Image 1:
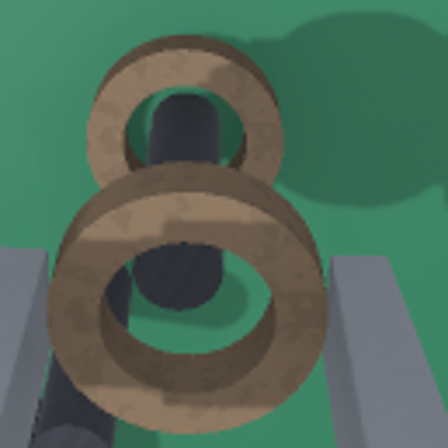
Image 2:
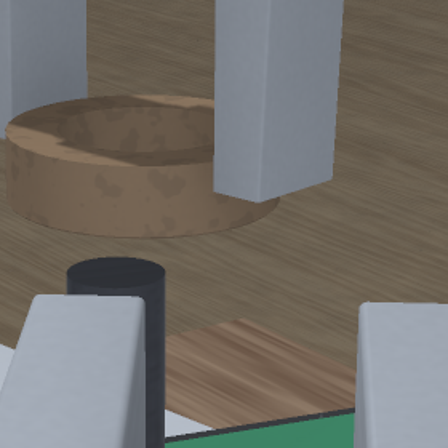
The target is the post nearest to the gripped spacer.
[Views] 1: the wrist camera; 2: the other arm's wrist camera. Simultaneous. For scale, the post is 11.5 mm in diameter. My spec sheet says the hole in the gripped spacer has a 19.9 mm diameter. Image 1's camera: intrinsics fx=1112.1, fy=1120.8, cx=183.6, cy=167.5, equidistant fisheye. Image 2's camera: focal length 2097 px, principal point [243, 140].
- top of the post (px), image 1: [178, 271]
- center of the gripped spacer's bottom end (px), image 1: [188, 283]
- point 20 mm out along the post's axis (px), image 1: [173, 360]
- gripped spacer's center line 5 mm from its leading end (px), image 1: [187, 306]
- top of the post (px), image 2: [116, 272]
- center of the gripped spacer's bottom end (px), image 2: [143, 197]
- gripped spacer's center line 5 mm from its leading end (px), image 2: [143, 155]
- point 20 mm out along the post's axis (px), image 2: [115, 104]
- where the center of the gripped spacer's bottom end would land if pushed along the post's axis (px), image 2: [143, 268]
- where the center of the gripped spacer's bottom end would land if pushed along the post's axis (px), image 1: [189, 249]
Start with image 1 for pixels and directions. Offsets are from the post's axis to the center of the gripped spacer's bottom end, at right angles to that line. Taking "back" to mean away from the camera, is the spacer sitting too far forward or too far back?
too far forward
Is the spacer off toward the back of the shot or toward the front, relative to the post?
Toward the front
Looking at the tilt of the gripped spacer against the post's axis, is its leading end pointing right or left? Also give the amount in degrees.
0.3° left
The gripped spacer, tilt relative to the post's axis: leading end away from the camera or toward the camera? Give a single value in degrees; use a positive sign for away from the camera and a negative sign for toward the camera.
-0.2
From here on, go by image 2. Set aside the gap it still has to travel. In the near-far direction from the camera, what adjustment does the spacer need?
Move it nearer the camera.
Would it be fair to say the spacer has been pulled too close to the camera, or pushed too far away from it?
pushed
